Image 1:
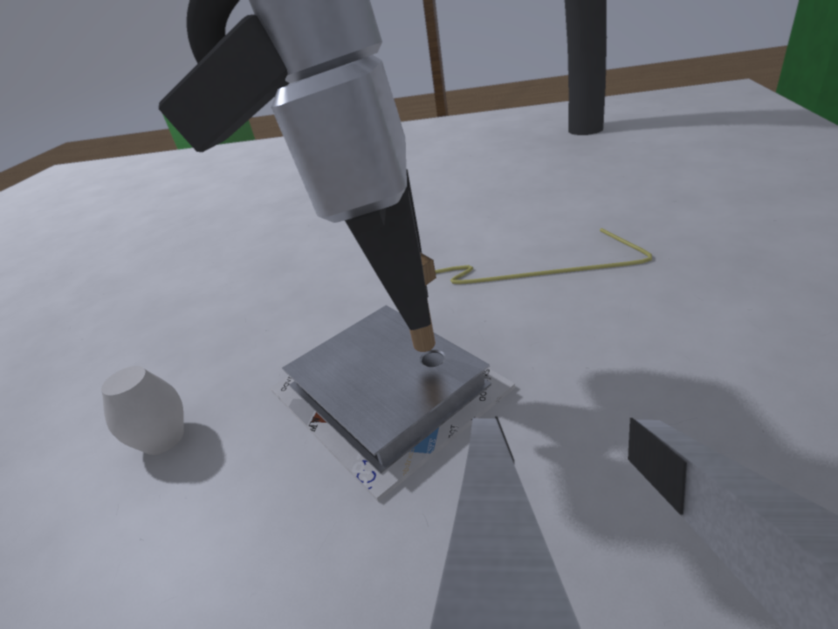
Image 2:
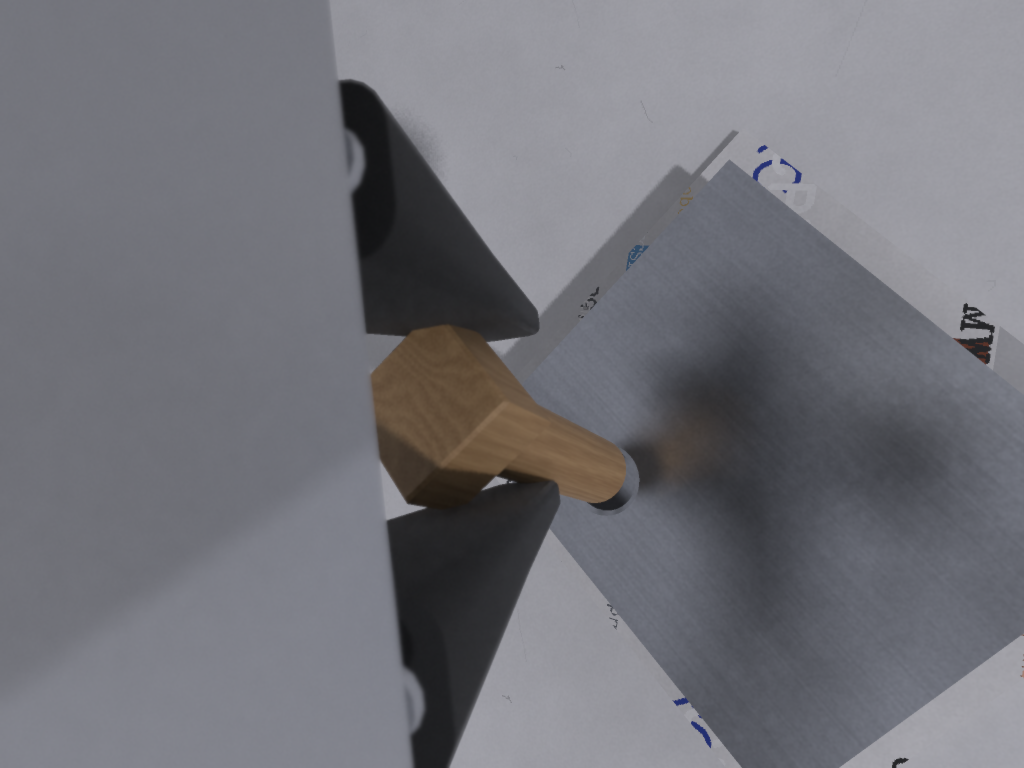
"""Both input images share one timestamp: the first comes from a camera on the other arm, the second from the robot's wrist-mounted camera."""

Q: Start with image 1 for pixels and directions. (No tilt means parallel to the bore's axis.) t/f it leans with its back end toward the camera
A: true
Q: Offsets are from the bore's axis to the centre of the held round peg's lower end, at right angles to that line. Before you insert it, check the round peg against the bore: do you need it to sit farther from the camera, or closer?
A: Farther
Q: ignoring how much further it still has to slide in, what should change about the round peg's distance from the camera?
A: make it farther
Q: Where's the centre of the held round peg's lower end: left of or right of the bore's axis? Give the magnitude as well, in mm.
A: left, 3.2 mm
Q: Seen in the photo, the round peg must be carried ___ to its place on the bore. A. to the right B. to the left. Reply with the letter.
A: A
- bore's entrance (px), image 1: x=432, y=358
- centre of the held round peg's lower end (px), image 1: x=424, y=343
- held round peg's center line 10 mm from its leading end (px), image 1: x=421, y=331
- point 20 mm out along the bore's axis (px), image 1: x=427, y=331
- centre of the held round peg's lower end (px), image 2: x=595, y=470
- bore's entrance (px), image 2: x=604, y=479
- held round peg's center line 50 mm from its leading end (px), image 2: x=463, y=418
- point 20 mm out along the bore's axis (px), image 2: x=568, y=483
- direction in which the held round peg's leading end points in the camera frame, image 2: [0.46, 0.25, 0.85]
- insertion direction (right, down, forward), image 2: [0.46, 0.09, 0.88]
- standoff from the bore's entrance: 13.6 mm
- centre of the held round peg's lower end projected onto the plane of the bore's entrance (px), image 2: x=617, y=468
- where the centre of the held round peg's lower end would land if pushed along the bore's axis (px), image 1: x=427, y=361
